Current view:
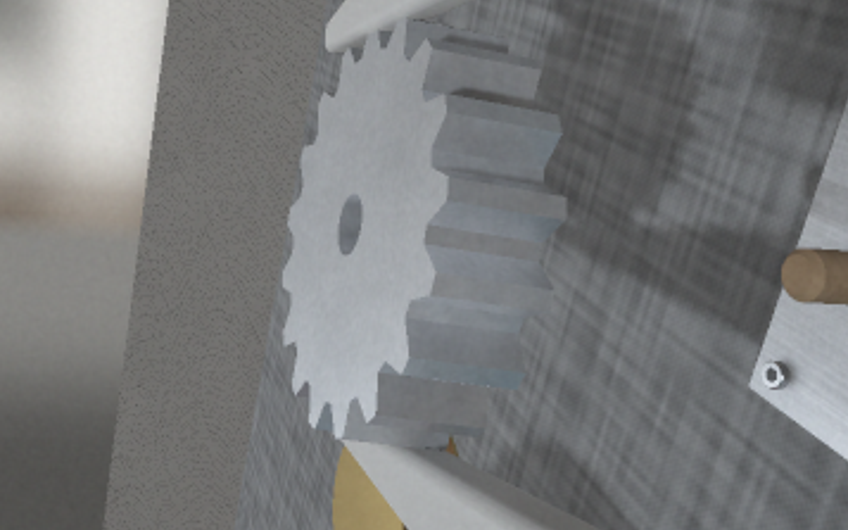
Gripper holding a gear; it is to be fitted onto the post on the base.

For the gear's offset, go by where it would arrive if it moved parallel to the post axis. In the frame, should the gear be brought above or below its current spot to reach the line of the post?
Below

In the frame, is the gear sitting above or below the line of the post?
Above

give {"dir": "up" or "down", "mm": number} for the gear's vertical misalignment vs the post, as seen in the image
{"dir": "up", "mm": 2}

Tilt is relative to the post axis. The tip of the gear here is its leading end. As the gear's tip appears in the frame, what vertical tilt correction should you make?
Tip tilted up

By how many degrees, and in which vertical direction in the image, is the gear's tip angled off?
5° down

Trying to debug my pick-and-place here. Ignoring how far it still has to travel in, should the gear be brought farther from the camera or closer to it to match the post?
Closer

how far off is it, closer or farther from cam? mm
farther, 3 mm
